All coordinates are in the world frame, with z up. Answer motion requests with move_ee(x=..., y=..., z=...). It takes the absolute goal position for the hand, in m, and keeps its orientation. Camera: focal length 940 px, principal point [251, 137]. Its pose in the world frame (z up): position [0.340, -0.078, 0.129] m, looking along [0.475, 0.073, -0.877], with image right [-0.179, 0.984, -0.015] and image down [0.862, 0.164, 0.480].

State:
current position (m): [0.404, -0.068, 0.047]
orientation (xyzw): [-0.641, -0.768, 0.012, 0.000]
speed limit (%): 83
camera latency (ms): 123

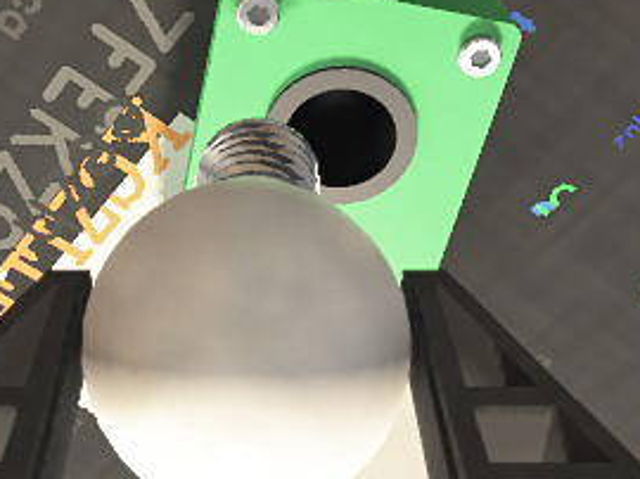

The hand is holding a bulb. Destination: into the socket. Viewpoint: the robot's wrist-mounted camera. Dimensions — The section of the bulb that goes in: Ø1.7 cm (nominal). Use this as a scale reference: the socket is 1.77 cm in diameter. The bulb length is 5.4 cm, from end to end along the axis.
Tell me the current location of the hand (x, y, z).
[0.404, -0.068, 0.047]
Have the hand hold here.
move_ee(x=0.404, y=-0.068, z=0.047)
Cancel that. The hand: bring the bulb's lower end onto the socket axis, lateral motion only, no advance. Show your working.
Now at [0.404, -0.068, 0.047]
Move by [0.001, 0.013, 0.000]
x: 0.404 + 0.001 = 0.405
y: -0.068 + 0.013 = -0.055
z: 0.047 + 0.000 = 0.047
Answer: move_ee(x=0.405, y=-0.055, z=0.047)
